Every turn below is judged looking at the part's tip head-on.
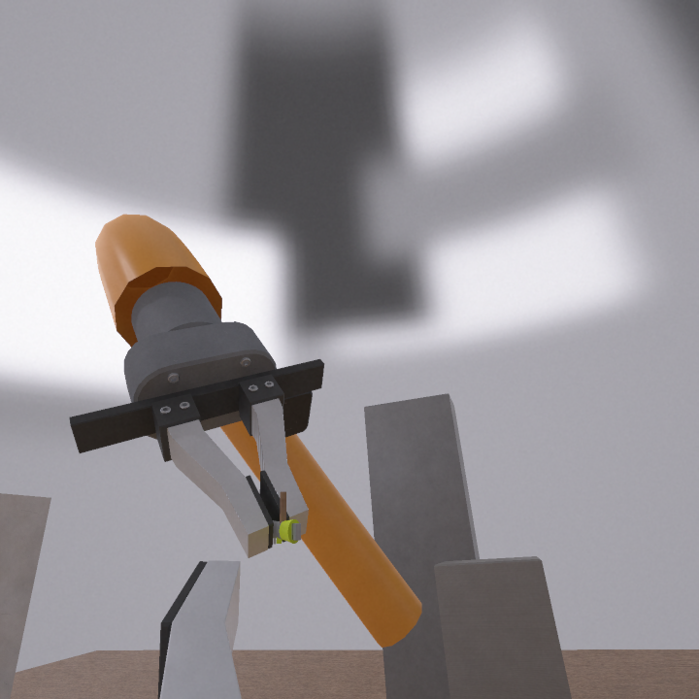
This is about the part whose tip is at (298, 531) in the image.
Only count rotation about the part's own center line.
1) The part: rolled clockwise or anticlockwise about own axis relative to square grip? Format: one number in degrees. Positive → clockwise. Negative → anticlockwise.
19
